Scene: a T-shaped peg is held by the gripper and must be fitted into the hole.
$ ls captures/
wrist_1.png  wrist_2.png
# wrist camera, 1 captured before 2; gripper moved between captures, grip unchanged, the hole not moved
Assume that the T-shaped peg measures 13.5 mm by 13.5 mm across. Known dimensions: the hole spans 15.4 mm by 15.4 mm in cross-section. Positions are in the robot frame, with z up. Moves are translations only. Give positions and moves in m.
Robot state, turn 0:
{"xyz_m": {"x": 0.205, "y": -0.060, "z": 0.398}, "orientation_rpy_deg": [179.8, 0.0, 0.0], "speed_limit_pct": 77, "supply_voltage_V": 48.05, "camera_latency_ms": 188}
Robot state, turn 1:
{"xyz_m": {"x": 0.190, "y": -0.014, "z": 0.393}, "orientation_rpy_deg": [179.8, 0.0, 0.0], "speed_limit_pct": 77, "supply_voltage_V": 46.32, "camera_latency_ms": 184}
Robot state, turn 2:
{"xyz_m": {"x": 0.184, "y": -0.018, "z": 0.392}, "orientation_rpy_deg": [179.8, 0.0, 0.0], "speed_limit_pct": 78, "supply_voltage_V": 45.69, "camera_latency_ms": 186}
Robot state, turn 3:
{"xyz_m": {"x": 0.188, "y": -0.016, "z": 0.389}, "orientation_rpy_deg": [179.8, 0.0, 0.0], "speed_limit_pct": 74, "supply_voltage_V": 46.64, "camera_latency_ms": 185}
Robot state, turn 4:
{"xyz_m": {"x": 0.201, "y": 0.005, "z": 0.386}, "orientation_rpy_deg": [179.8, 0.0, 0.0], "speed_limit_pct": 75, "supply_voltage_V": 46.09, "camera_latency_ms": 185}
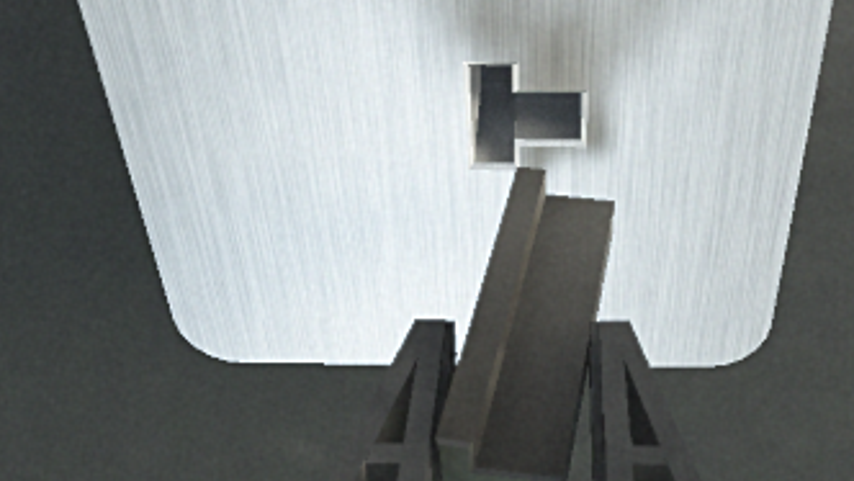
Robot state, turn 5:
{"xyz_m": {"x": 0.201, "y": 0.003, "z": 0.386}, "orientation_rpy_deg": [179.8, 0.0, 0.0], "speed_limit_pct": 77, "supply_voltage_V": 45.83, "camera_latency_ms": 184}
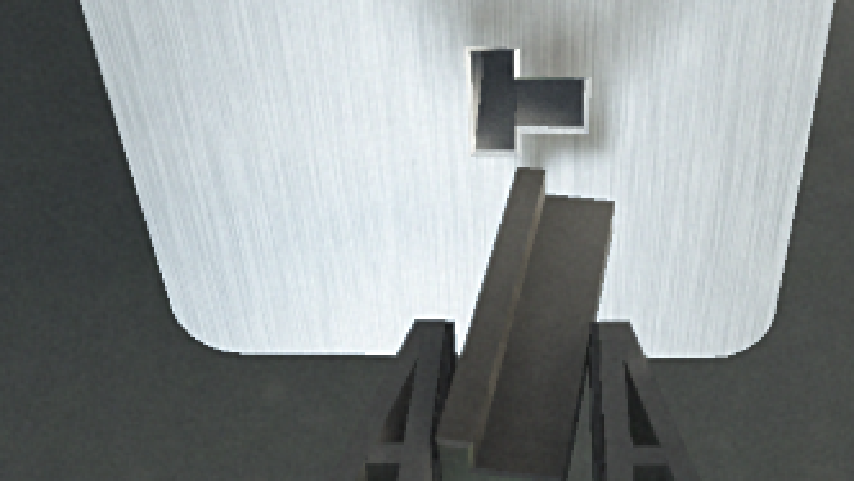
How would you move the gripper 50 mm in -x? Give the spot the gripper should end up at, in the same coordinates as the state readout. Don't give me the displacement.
{"x": 0.151, "y": 0.003, "z": 0.386}
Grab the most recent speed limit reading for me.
77%
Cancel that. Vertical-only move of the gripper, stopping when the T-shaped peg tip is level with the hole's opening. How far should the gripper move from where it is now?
{"x": 0.000, "y": 0.000, "z": -0.008}
